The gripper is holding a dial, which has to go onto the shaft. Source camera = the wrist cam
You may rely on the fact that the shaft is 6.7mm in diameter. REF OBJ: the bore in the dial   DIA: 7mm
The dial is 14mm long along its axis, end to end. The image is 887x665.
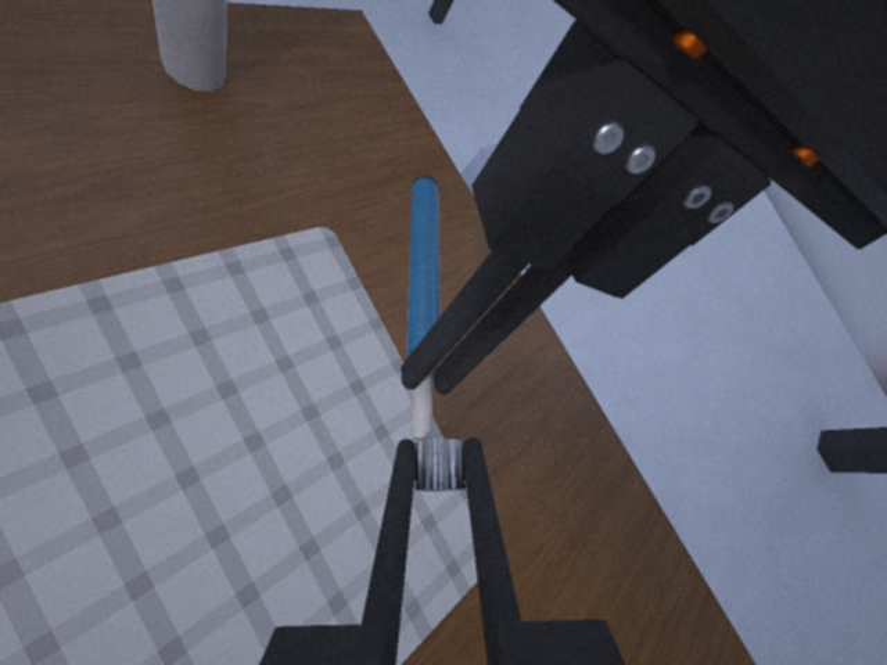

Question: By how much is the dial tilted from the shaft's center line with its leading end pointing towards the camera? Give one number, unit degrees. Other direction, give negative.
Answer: 2
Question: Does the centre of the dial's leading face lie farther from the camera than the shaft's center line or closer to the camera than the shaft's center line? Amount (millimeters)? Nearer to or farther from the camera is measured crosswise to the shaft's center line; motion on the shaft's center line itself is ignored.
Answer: Can't tell exactly from this view: probably between 8 mm closer and 2 mm farther. I'd look again from closer, or from another side.
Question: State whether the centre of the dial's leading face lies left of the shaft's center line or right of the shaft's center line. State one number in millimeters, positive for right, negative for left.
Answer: 6
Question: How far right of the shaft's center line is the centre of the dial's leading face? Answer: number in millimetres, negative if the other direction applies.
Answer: 6
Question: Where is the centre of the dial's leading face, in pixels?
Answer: (439, 442)
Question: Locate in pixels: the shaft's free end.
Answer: (422, 439)
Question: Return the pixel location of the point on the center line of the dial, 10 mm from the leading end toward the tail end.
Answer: (439, 475)
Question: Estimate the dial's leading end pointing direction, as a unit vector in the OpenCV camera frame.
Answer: [-0.02, -0.91, 0.42]
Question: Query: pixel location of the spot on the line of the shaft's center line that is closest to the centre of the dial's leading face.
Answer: (422, 446)
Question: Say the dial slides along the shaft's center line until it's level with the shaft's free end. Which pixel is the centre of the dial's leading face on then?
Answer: (439, 435)
